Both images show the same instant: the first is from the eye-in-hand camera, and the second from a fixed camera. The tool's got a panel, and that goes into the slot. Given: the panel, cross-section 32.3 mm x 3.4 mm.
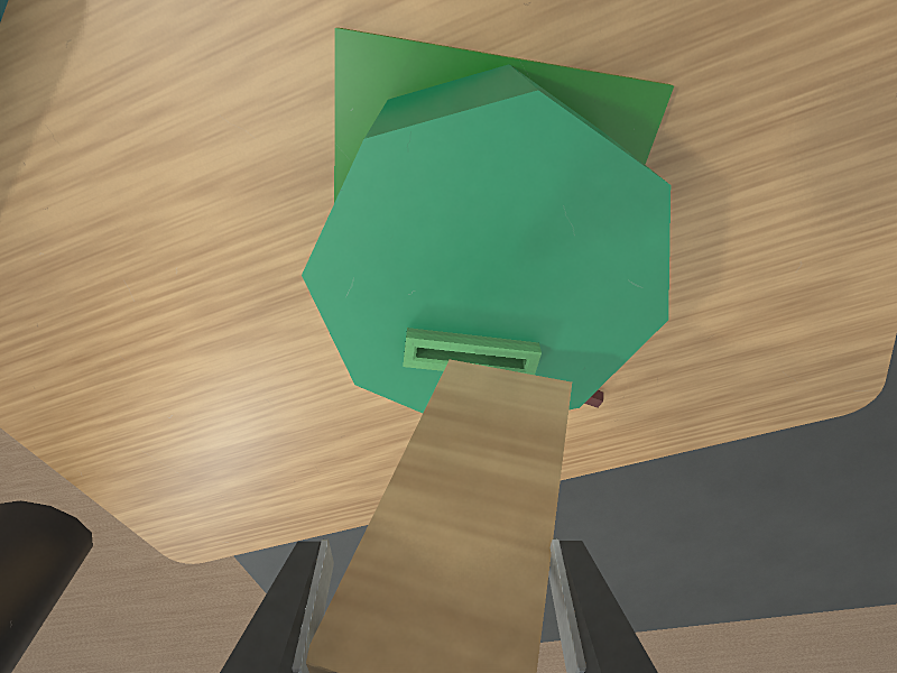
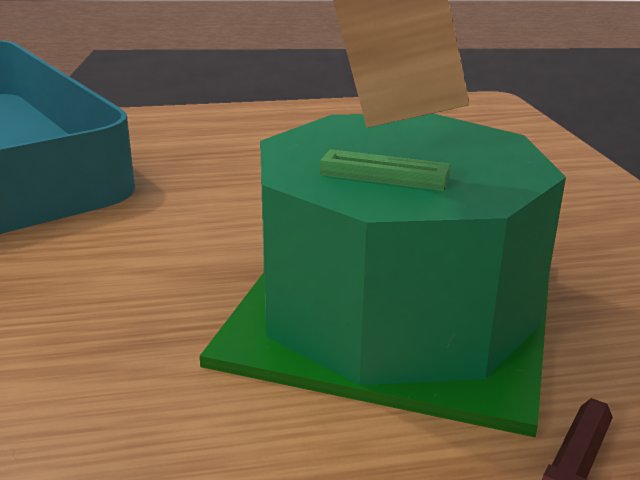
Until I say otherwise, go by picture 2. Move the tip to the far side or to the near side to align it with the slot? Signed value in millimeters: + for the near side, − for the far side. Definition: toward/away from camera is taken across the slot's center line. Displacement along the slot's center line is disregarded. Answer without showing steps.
5

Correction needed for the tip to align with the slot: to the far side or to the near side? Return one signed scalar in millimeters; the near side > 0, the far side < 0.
5

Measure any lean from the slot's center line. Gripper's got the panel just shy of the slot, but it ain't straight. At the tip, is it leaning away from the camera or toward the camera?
Toward

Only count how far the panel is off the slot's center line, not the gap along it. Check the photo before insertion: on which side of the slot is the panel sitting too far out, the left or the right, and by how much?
The right, 9 mm

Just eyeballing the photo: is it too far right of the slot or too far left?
It's too far right.

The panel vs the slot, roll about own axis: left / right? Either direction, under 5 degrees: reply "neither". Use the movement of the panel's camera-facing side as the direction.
right

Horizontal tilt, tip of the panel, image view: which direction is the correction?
Left

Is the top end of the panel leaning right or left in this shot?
Left.

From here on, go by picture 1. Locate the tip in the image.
(508, 375)

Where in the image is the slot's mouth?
(471, 359)

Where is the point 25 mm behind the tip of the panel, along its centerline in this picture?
(488, 442)

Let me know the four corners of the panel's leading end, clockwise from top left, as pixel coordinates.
(449, 358), (572, 381), (570, 391), (449, 369)

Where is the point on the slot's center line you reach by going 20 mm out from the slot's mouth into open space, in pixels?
(475, 406)

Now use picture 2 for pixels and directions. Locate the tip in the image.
(417, 115)

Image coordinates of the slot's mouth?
(385, 161)

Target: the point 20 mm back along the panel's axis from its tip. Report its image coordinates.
(402, 52)

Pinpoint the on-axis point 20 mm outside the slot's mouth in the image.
(388, 100)

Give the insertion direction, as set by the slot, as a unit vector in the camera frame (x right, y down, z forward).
[-0.01, 0.89, 0.46]

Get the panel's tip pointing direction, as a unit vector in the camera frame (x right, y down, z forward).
[0.27, 0.88, 0.38]

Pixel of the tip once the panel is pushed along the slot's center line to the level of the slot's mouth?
(414, 157)

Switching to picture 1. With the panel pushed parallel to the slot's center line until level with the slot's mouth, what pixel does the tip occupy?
(503, 344)
